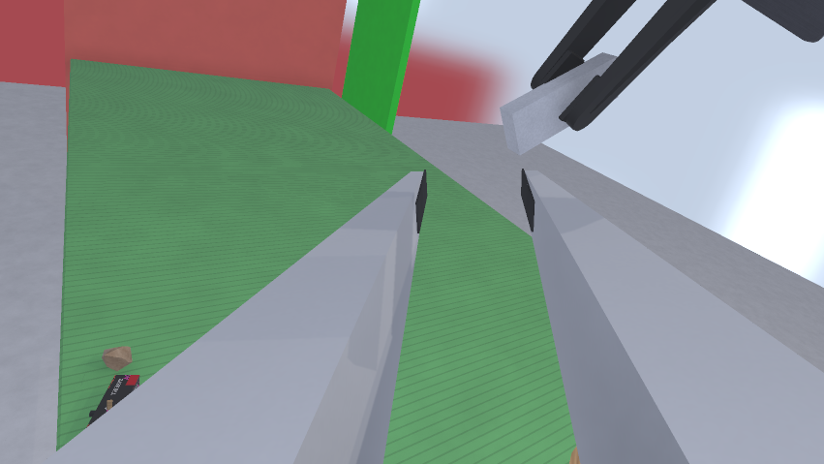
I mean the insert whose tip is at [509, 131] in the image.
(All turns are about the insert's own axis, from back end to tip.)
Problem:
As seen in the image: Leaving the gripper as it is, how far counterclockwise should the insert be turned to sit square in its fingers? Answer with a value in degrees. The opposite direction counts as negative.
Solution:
-26
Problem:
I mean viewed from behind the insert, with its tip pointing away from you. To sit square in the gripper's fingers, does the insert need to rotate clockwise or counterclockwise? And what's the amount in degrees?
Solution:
Counterclockwise, 26 deg
